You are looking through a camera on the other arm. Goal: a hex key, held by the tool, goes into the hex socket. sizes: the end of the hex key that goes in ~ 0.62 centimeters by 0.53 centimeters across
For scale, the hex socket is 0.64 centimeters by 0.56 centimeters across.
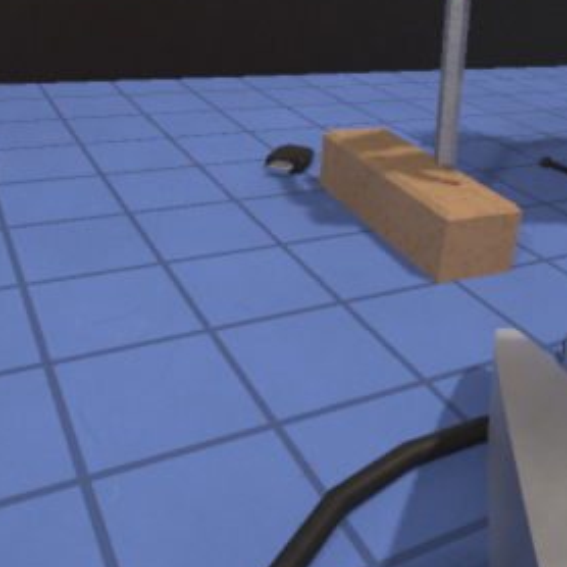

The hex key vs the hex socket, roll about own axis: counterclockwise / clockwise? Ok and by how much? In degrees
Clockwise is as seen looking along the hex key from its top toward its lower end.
Can't tell exactly from this view: somewhere between 14 degrees clockwise and 29 degrees counterclockwise. I'd look again from closer, or from another side.

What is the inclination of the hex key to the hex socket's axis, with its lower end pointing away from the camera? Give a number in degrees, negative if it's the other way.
-2
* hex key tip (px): x=444, y=162
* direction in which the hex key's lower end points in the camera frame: [-0.03, 0.95, 0.32]
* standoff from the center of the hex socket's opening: 5.6 mm
